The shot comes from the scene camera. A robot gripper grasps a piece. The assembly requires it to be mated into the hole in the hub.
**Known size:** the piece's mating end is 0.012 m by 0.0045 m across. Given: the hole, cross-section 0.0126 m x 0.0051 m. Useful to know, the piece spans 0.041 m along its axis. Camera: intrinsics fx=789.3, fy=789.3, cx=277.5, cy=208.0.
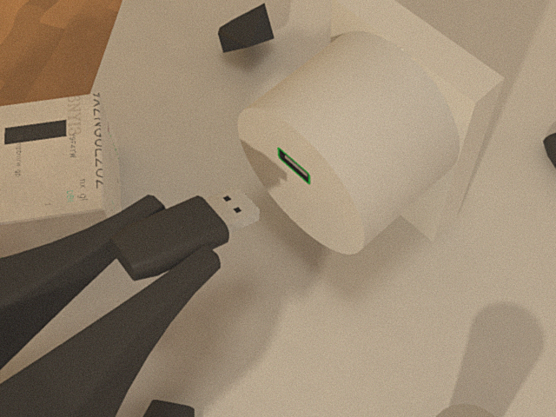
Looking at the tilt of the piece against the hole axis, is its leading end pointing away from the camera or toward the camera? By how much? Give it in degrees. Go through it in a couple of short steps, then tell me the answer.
If it were straight, the piece would be seen about 73° from end-on
It's seen about 65° from end-on
Its back end leans 73 - 65 = 8° toward the camera, so its leading end points away from the camera
=> away, 8°

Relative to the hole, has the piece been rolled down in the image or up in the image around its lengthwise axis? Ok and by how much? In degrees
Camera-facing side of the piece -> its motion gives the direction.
up, 7°

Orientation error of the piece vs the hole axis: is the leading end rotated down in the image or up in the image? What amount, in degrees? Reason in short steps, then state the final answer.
Leading end at [248, 202]
30 mm back along its center line: [158, 243]
If it were straight, that would be at [168, 267]
The difference has a component of 24.9 px up in the image
At about 3.62 px/mm, that's 24.9 / 3.62 = 6.9 mm
Its back end leans asin(6.9 / 30) = 13° that way, so its leading end points down in the image
=> down, 13°

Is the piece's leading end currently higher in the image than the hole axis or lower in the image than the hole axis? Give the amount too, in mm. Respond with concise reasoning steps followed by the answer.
Leading end at [248, 202], hole at [293, 165]
Gap along the axis ≈ 18.2 mm
Pushed straight in, it lands at [293, 165]
Its miss has a component of 0.6 px up in the image
Scale that way ≈ 3.35 px/mm
Offset = 0.6 / 3.35 = 0.2 mm
=> higher, 0.2 mm

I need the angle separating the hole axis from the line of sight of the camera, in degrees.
69°

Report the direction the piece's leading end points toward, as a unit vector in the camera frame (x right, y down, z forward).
[0.80, -0.38, 0.46]
